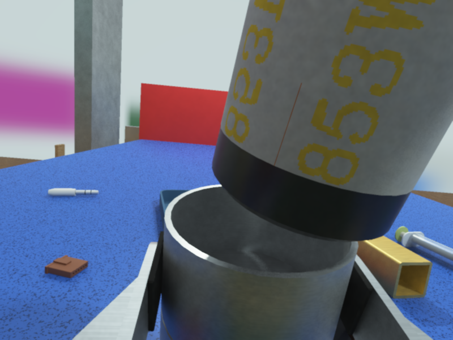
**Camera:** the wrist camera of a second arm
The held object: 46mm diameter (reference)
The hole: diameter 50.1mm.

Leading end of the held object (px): (295, 189)
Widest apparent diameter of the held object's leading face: 169 px
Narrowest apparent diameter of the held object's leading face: 65 px
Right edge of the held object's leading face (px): (375, 214)
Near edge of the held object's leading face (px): (292, 231)
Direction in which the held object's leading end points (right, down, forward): [-0.23, 0.89, 0.39]
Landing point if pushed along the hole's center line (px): (288, 225)

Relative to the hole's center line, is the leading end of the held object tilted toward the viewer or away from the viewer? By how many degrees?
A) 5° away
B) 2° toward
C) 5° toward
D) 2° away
A

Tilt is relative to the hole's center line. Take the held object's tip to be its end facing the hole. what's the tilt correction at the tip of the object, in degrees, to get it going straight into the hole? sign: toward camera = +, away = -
+5°

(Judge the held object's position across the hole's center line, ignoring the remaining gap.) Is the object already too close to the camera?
Yes

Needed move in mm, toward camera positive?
-2.1 mm

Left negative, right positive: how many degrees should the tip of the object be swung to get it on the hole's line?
9°

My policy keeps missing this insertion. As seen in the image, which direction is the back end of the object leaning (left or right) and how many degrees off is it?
Right, 9 degrees
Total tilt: 10°
